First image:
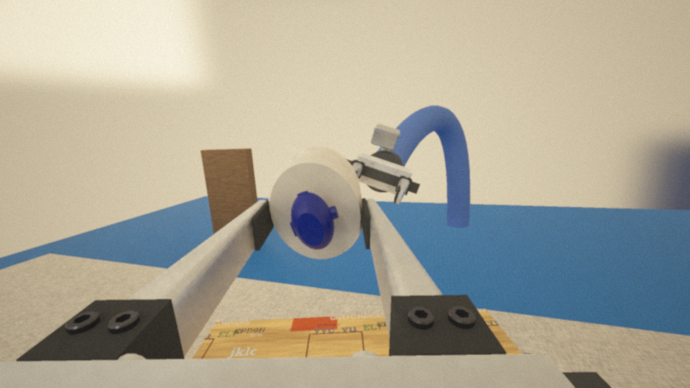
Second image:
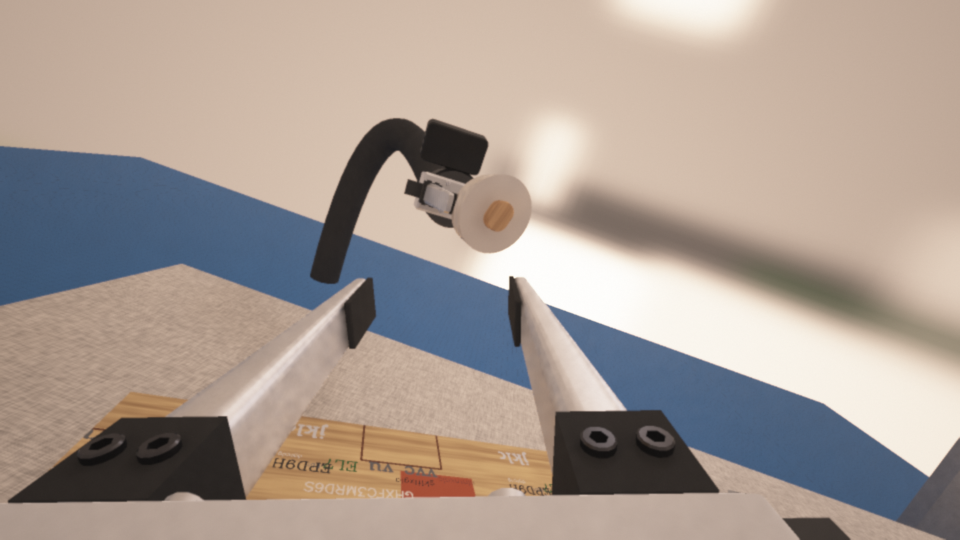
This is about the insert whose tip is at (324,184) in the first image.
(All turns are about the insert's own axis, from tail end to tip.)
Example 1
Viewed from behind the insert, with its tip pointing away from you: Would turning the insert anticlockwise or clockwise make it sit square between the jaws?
Clockwise
